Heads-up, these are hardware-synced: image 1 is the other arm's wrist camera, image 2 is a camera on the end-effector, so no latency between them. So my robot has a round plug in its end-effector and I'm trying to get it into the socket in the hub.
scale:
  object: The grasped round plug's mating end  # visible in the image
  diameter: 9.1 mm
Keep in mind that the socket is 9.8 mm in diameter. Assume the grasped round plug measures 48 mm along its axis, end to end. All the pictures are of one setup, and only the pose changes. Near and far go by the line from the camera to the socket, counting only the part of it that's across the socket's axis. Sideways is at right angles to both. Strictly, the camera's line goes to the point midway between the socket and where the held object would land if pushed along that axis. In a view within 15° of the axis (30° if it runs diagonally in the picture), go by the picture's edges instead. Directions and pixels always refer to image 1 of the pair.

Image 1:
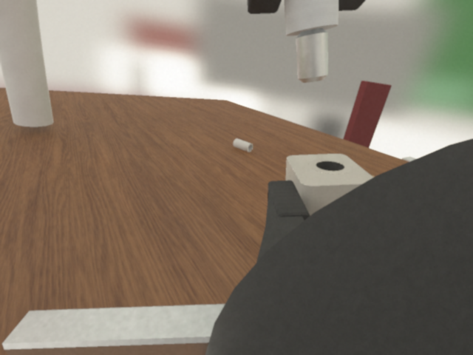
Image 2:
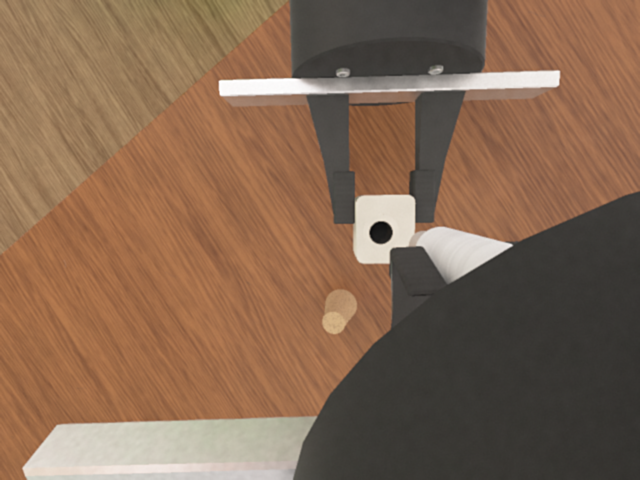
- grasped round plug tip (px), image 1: (312, 81)
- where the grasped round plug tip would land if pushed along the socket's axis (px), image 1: (305, 166)
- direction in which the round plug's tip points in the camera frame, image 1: [0.15, 0.91, 0.39]

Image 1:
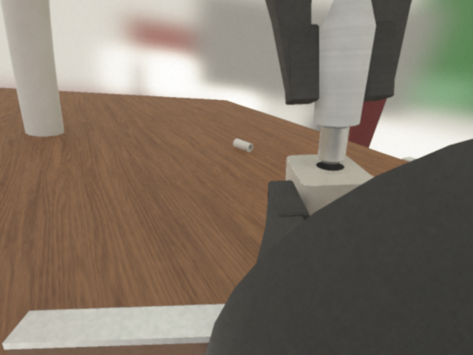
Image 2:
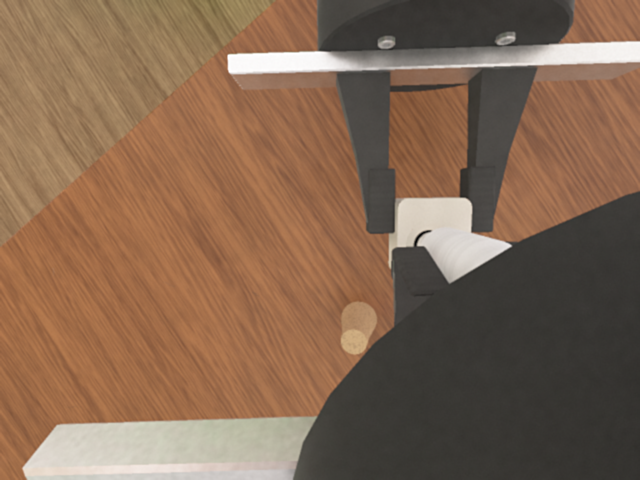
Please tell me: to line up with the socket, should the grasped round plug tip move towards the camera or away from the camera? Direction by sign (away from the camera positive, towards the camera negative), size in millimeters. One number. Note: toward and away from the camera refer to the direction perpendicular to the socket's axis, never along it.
0.0
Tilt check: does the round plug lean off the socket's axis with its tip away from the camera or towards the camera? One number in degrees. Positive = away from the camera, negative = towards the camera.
0
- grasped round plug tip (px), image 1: (330, 160)
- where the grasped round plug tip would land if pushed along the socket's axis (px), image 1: (330, 165)
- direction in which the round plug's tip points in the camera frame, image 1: [0.04, 0.91, 0.41]

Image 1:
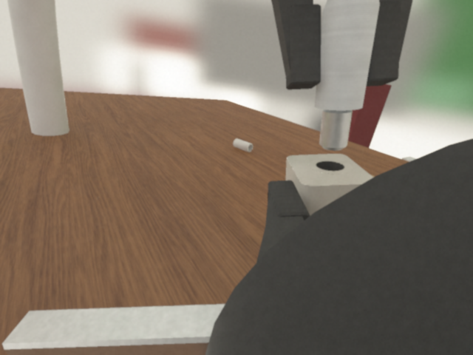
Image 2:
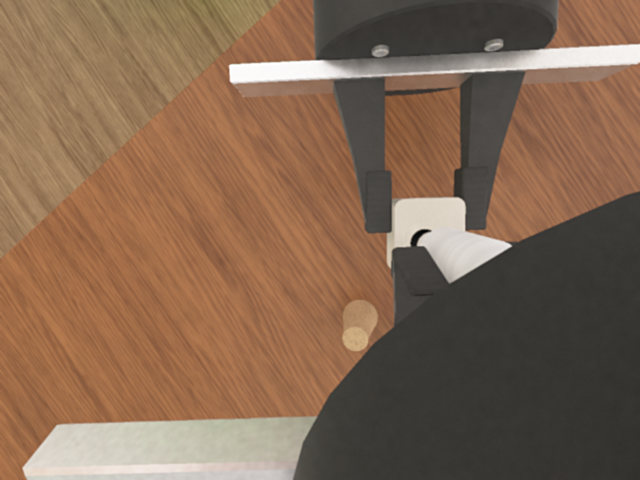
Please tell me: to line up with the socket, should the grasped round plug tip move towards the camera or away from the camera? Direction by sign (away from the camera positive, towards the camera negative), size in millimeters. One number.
0.0
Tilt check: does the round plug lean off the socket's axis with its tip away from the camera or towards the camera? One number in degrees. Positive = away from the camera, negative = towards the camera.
0
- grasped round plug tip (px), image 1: (332, 147)
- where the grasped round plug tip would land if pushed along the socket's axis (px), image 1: (330, 165)
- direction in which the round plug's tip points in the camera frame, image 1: [0.04, 0.91, 0.41]

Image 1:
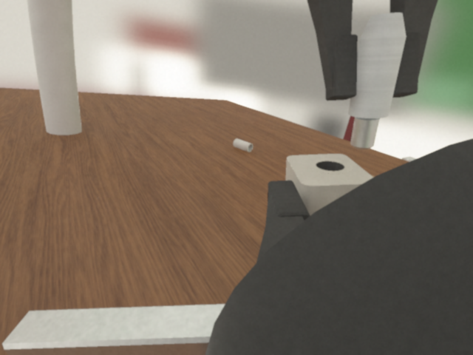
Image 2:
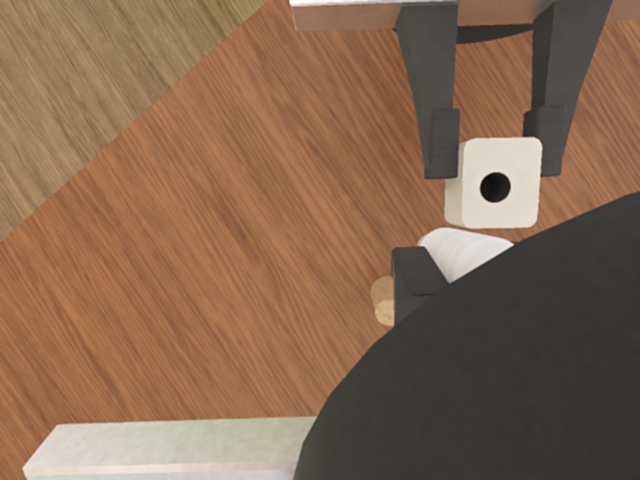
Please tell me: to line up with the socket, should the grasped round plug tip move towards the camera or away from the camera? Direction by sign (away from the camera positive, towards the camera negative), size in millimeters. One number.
-25.5
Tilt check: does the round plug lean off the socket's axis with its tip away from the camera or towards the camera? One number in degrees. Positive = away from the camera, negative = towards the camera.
1
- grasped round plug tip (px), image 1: (361, 147)
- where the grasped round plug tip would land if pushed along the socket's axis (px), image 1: (361, 147)
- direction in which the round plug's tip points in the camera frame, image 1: [0.04, 0.90, 0.43]
